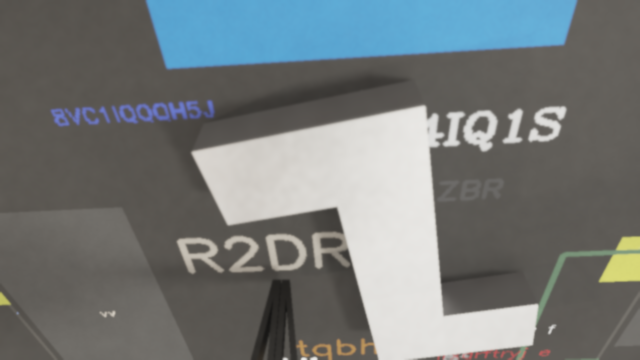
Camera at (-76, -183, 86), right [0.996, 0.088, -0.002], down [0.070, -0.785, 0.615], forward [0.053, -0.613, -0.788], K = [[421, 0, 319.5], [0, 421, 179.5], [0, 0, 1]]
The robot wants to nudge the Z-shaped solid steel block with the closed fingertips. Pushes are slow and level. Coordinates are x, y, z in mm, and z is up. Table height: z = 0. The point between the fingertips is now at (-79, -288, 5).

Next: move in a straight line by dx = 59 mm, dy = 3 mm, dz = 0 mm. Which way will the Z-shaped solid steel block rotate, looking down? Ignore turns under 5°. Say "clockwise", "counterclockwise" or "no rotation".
counterclockwise

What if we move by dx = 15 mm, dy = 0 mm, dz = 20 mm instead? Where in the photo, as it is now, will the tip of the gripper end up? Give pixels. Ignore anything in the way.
(332, 348)
